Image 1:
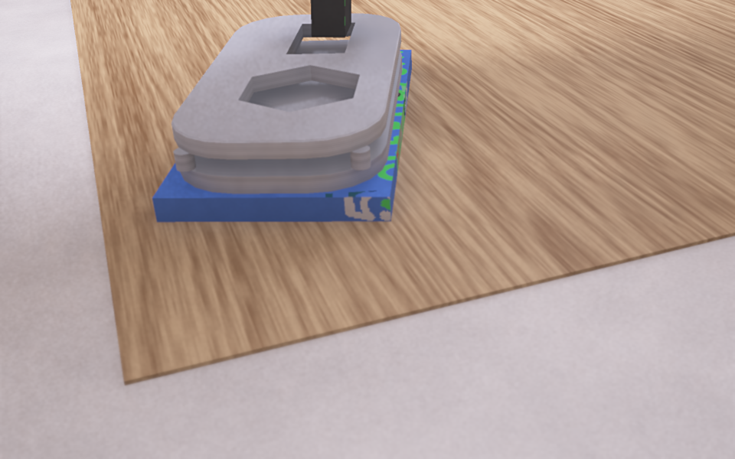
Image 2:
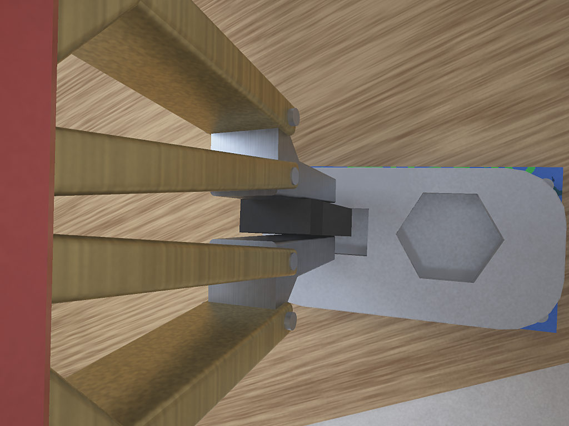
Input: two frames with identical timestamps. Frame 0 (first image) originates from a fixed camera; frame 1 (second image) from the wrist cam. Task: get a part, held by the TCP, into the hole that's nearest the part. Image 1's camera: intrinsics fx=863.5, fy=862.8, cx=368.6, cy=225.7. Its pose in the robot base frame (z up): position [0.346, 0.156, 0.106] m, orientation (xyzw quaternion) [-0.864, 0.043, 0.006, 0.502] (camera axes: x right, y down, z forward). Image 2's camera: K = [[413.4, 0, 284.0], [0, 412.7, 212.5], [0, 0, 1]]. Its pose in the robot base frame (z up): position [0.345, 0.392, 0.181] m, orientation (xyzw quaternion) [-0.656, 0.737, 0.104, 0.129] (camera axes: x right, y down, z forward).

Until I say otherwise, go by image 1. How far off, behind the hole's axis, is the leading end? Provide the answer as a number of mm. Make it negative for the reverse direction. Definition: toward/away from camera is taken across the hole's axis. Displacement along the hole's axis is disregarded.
1
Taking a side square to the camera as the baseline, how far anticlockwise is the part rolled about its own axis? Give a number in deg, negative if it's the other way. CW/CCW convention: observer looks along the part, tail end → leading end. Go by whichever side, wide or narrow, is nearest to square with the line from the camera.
-6
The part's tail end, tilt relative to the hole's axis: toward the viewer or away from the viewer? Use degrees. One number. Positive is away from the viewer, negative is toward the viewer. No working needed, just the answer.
6
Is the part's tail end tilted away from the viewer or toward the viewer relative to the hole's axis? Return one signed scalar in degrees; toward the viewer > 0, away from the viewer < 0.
-6
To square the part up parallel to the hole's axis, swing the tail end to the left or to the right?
left
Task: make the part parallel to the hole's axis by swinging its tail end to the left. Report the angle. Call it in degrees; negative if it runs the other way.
4
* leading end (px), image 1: (332, 30)
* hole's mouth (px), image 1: (322, 37)
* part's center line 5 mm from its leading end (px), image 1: (332, 14)
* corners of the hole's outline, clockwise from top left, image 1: (302, 23), (355, 22), (344, 53), (285, 54)
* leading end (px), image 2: (321, 222)
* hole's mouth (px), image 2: (326, 230)
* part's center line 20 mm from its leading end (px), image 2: (301, 219)
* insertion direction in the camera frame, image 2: [0.33, 0.01, 0.95]
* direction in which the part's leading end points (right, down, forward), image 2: [0.43, 0.06, 0.90]
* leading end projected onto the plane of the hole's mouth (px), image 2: (322, 222)
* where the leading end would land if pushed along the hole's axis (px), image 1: (332, 35)
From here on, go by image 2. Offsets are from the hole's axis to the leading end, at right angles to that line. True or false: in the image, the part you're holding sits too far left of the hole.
True
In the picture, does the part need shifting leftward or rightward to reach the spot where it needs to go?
It needs shifting rightward.
